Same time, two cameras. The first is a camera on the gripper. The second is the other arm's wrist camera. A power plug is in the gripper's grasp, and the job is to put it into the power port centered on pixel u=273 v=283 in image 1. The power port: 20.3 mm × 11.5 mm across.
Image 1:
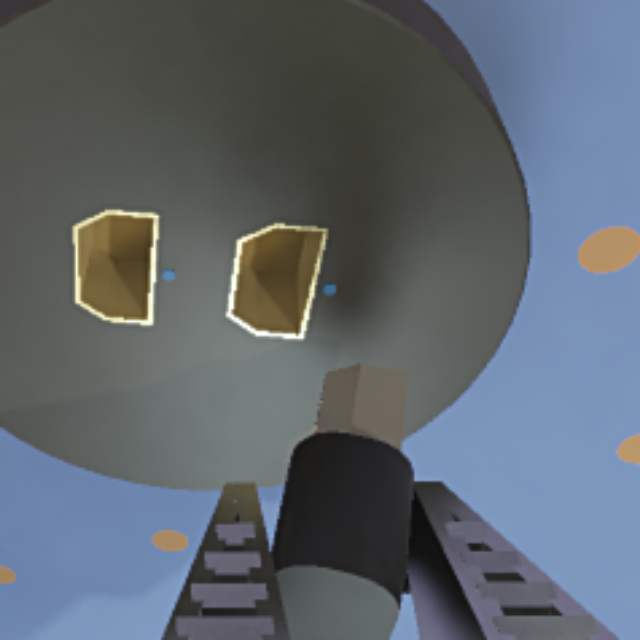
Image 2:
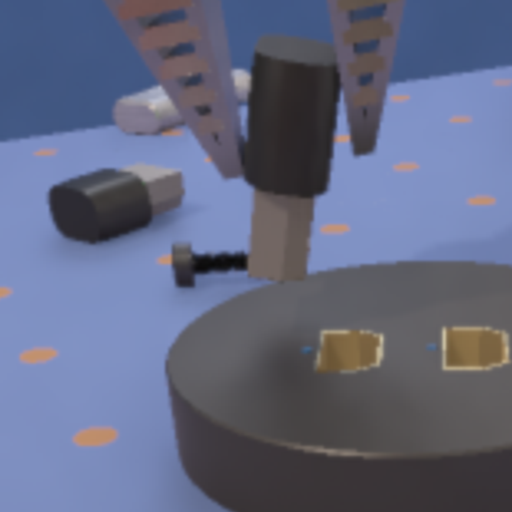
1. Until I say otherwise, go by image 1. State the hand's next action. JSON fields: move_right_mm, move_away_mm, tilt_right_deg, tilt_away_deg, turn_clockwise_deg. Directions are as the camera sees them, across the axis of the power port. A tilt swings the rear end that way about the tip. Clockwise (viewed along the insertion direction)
{"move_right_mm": -11.0, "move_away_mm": -16.4, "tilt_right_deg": 10, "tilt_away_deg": 3, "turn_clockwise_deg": 2}

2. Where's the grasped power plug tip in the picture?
(356, 411)

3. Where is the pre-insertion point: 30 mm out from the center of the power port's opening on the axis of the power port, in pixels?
(276, 426)

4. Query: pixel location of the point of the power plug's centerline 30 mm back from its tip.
(332, 573)

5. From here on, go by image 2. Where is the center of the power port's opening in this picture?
(349, 350)

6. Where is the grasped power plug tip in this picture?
(279, 264)

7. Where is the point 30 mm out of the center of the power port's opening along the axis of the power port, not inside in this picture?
(342, 186)

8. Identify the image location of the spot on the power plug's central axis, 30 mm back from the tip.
(295, 96)

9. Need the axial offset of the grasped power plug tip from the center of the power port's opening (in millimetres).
13 mm

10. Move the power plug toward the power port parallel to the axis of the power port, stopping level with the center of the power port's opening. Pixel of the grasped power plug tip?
(284, 326)

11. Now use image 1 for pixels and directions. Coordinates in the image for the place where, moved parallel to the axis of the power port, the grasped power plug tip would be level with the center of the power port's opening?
(350, 355)
